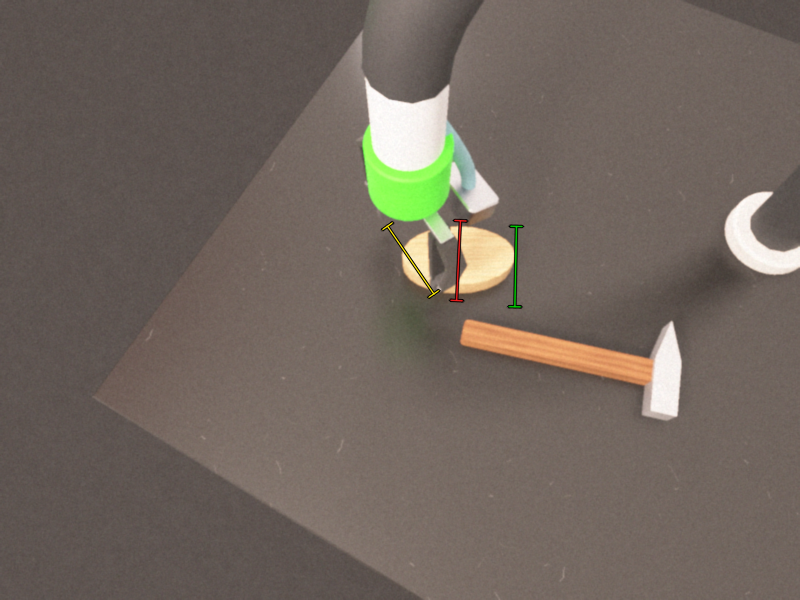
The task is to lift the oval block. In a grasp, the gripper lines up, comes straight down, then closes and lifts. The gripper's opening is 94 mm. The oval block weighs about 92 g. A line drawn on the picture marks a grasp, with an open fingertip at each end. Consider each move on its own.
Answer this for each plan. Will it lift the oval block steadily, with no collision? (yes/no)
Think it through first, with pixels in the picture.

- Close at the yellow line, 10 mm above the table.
Open fingertips: (387, 226) and (433, 293)
Way in: clear.
The fingers overlap it by 16 mm from their tips.
They meet a corner or a slope.
That's too steep for friction to hold.
Answer: no

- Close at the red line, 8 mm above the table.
Open fingertips: (456, 300) and (460, 220)
Way in: clear.
The fingers overlap it by 17 mm from their tips.
Width at the pads: 65 mm
Once gripped, the pads press on it head-on.
Weight: about 92 g
Center of mass: (457, 260), 1 mm horizontally from the middle of where it's gripped
The pads can hold that.
Answer: yes
